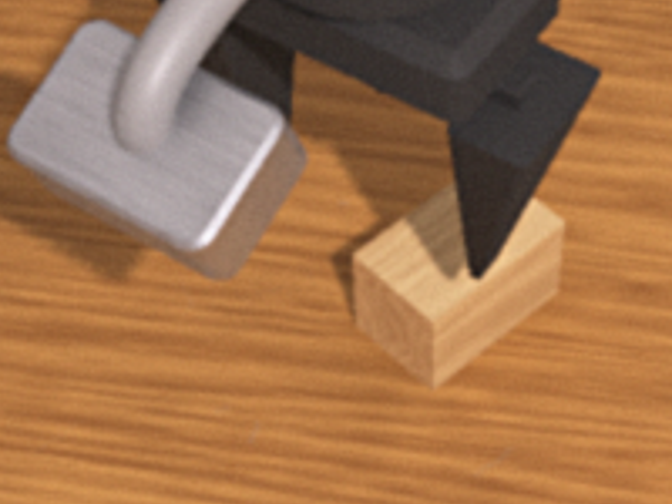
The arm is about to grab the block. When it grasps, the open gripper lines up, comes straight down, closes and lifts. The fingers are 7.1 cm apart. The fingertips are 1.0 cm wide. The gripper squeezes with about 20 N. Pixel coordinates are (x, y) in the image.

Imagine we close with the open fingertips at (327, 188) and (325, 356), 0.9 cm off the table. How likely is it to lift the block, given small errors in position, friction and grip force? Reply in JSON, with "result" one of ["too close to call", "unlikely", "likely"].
{"result": "unlikely"}
